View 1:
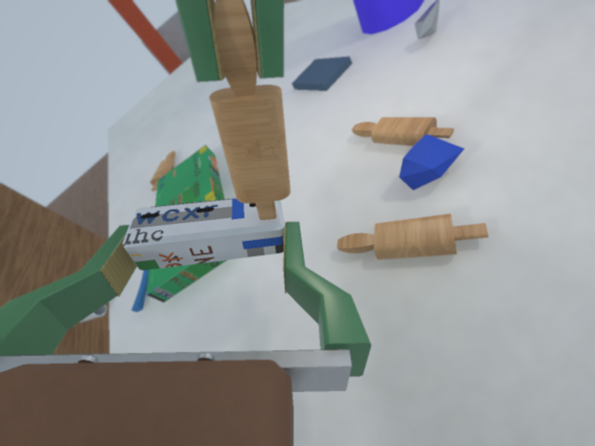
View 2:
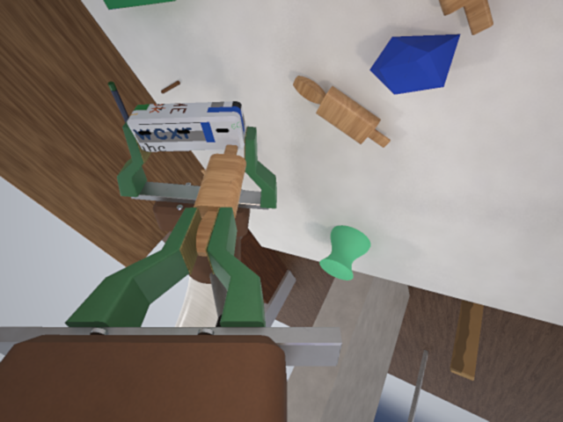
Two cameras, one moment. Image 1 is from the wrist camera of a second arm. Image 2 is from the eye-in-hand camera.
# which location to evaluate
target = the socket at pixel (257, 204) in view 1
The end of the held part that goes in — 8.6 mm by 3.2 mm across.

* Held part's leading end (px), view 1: x=267, y=217
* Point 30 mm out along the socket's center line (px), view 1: x=250, y=151
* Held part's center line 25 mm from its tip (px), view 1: x=260, y=173
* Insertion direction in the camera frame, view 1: [0.00, 0.72, 0.70]
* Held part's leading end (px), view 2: x=232, y=146
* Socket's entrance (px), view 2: x=222, y=130
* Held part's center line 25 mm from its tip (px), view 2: x=225, y=172
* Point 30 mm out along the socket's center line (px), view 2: x=215, y=161
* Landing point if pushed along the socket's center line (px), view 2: x=232, y=145
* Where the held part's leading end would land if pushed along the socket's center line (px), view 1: x=268, y=219
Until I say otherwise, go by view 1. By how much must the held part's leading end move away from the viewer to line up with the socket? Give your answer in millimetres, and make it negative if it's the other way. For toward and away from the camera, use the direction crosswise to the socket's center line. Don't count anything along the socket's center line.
12.3
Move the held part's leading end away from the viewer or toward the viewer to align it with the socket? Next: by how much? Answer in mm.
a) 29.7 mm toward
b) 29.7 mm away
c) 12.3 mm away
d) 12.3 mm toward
c
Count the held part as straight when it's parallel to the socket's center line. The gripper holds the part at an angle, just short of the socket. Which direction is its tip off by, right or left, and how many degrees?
Right, 3 degrees
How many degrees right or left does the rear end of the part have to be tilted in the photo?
3° right.
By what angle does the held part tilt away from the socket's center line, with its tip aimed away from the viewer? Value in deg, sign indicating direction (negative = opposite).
0
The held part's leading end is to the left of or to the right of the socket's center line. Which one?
Right
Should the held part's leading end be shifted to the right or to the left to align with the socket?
Left
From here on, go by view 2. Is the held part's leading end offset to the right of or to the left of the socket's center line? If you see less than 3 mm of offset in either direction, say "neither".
Right
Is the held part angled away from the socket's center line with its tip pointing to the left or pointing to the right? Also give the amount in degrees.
Right, 3°
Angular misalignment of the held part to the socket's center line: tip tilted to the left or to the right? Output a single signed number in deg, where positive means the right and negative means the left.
3
